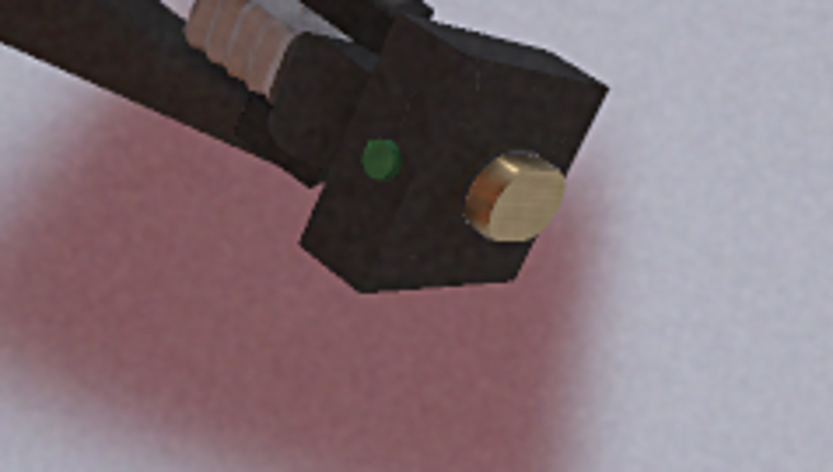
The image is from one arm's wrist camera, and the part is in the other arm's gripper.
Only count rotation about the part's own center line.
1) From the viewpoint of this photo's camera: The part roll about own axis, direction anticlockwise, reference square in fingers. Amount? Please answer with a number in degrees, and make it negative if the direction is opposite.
-5
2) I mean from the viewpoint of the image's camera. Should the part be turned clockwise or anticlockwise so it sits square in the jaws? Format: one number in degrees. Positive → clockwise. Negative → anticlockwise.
-5
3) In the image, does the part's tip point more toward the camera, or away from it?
Toward
